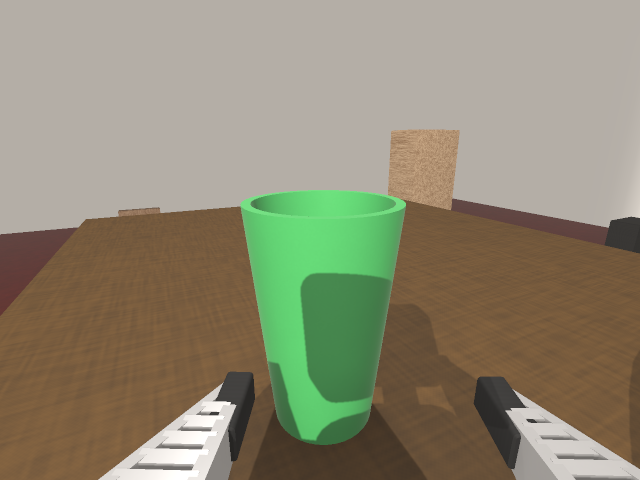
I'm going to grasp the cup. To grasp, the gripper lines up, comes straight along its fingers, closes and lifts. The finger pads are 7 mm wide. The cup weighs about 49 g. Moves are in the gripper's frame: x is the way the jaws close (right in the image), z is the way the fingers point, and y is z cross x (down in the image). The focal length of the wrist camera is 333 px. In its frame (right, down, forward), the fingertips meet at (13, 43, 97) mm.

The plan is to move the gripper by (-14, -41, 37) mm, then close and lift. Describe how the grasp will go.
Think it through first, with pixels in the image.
Open fingertips: (233, 220) and (409, 221)
Their height above the table: 87 mm
Way in: clear.
The fingers overlap it by 24 mm from their tips.
Width at the pads: 57 mm
Once gripped, the pads press on it about 10° from head-on.
Weight: about 49 g
Center of mass: (323, 314)
The pads can hold that.
Answer: It's held firmly, and lifts cleanly.

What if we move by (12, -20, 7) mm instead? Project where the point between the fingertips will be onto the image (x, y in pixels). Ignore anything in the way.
(404, 314)

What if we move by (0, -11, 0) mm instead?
(364, 357)

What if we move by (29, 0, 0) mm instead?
(465, 390)

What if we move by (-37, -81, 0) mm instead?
(210, 87)

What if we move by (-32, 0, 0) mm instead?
(253, 385)

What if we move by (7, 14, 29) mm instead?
(372, 365)
